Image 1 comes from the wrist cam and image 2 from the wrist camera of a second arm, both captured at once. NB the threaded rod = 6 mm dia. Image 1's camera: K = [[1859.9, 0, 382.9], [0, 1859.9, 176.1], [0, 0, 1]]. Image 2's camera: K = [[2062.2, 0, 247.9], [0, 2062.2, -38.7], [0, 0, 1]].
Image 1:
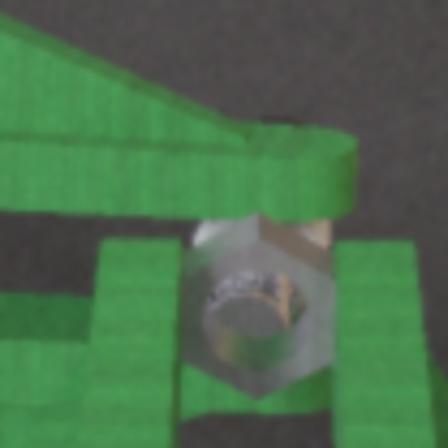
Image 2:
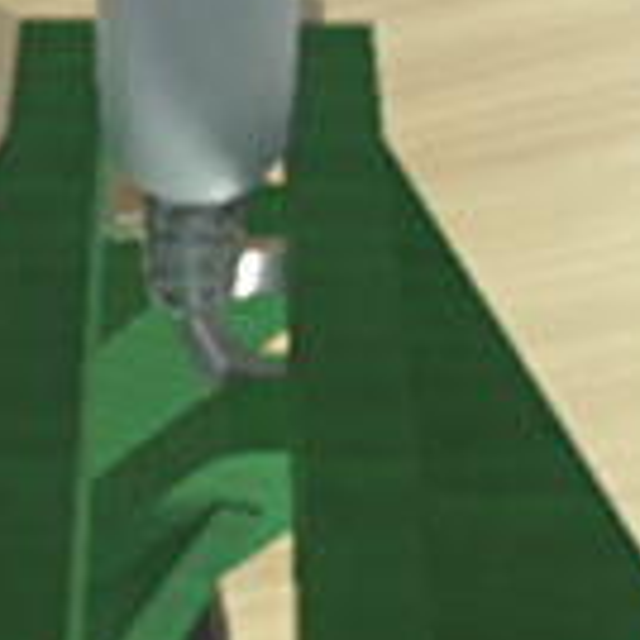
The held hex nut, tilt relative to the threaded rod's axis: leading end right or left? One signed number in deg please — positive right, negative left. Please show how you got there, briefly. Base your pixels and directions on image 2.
Leading end at (268, 301)
10 mm back along its center line: (253, 372)
If it were straight, that would be at (262, 379)
The difference has a component of 9.7 px left
At about 15.04 px/mm, that's 9.7 / 15.04 = 0.6 mm
Its rear end leans asin(0.6 / 10) = 3° that way, so its leading end points right
=> +3

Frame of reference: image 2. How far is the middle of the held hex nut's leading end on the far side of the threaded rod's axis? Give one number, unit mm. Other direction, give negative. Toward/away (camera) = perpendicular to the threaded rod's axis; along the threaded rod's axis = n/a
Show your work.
Image 2: leading end at (268, 301), threaded rod at (193, 276)
Image 1: leading end at (258, 289), threaded rod at (246, 332)
Let g be the gap along the axis, d the offset away from image 2's camera, and s the offset to the right in image 2
s ≈ 4.7 mm
In image 2 it looks 1.5 mm out along the axis: 0.52 g - 0.85 d + 0.03 s = 1.5
In image 1 it looks 0.3 mm across the axis (right is positive): 0.98 d - 0.2 s = 0.3
Solving: g = 4.7 mm, d = 1.3 mm
=> +1.3

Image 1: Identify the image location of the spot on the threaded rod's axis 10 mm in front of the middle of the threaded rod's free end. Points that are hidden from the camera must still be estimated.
(236, 387)

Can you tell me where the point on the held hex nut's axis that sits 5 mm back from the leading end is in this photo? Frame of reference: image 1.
(258, 320)

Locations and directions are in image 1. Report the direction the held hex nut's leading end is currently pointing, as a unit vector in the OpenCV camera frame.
[-0.06, -0.33, 0.94]

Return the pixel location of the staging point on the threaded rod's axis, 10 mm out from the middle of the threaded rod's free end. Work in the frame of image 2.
(192, 358)

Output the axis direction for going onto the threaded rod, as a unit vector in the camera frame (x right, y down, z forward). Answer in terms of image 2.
[0.03, -0.64, -0.76]

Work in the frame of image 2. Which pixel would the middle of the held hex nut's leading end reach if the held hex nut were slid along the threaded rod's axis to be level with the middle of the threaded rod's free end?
(271, 262)

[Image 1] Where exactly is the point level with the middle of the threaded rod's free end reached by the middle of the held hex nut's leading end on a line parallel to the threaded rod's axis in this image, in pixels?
(262, 267)

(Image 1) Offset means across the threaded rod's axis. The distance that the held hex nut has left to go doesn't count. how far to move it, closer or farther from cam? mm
farther, 4.8 mm

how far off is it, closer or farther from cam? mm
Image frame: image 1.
closer, 4.8 mm
